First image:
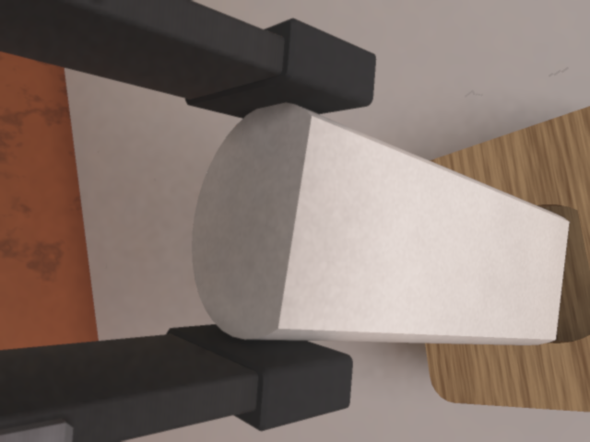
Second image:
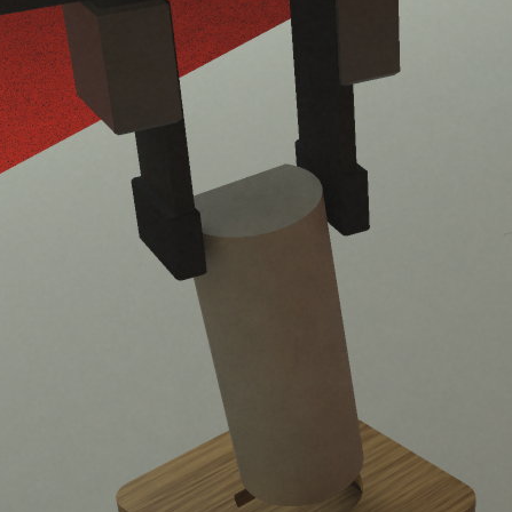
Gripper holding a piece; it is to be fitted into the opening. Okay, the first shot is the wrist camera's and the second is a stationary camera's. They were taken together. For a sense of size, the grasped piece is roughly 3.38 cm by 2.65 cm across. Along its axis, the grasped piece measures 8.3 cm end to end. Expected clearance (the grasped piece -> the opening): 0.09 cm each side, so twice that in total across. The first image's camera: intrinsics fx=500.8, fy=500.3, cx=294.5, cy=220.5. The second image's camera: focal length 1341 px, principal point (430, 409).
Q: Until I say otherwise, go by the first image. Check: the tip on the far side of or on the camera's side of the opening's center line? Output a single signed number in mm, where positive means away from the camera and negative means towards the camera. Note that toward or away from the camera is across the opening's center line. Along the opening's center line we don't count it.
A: +1.8
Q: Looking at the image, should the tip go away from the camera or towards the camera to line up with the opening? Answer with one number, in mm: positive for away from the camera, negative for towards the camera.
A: -1.8
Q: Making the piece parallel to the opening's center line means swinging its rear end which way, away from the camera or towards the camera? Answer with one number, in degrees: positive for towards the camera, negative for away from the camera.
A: +0.8
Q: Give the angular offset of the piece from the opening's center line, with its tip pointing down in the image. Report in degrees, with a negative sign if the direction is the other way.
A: +6.1
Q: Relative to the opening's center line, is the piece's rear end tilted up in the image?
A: yes
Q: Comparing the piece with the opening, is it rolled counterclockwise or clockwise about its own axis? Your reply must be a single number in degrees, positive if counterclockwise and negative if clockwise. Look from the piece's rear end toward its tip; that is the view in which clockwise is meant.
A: -14.4
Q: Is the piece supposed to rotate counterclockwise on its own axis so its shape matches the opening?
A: yes
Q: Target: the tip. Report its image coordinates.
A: (521, 275)
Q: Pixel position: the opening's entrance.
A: (544, 272)
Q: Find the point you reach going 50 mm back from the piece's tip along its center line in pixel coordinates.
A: (394, 248)
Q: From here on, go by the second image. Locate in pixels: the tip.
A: (301, 463)
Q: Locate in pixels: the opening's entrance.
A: (298, 488)
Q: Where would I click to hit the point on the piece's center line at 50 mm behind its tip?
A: (272, 312)
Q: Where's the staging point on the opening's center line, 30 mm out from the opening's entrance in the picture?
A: (291, 399)
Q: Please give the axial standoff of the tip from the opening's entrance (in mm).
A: 9.6 mm
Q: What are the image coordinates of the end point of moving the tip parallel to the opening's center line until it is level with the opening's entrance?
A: (303, 491)
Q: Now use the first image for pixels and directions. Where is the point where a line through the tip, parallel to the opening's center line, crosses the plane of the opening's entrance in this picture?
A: (538, 274)
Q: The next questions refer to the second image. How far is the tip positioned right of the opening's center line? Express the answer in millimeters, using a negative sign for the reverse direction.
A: +1.3
